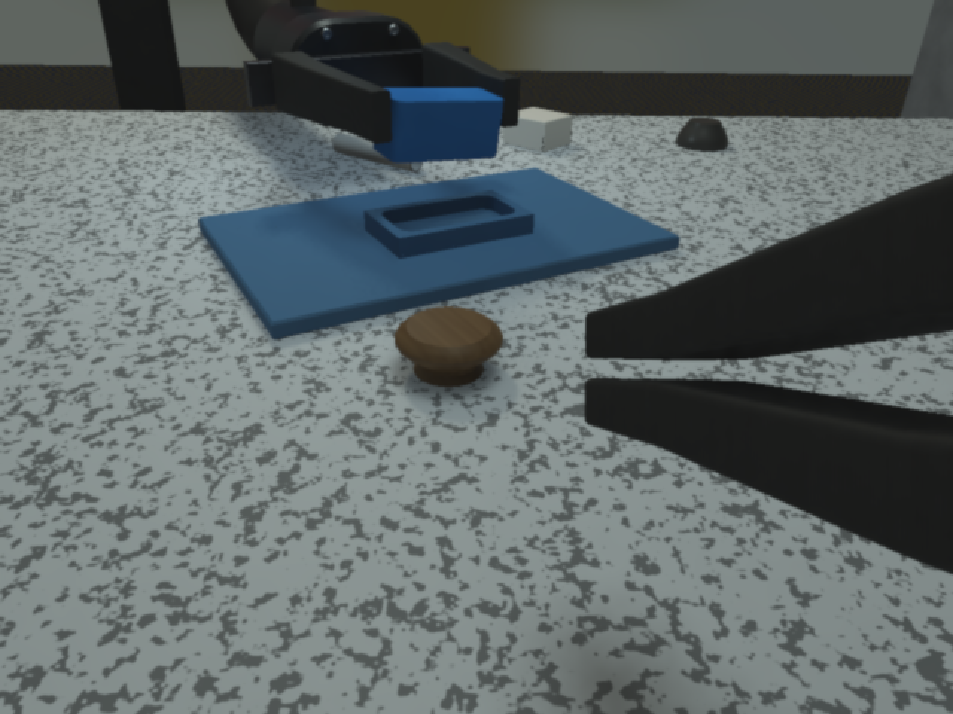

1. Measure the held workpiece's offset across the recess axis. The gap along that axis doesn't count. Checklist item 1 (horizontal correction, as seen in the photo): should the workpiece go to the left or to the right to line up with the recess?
Right
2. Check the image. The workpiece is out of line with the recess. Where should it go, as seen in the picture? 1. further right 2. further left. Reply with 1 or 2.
1
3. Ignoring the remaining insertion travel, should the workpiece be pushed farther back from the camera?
No.
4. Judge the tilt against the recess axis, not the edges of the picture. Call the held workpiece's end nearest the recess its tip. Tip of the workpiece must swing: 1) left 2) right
2
